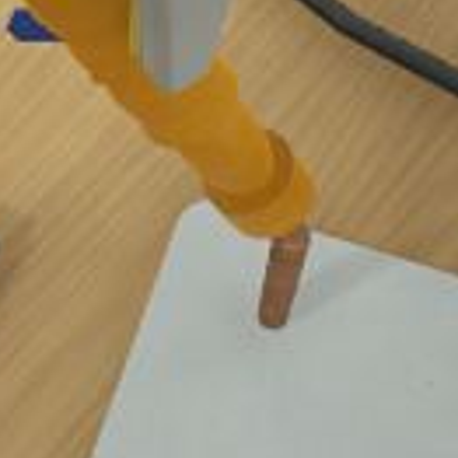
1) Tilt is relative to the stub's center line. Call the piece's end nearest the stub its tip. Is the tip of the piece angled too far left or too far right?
Too far right
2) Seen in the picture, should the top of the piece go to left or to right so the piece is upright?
right
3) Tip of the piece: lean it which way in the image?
Left
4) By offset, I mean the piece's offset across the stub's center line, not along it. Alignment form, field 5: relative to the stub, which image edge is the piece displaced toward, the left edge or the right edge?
Left edge
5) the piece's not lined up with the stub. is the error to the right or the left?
to the left
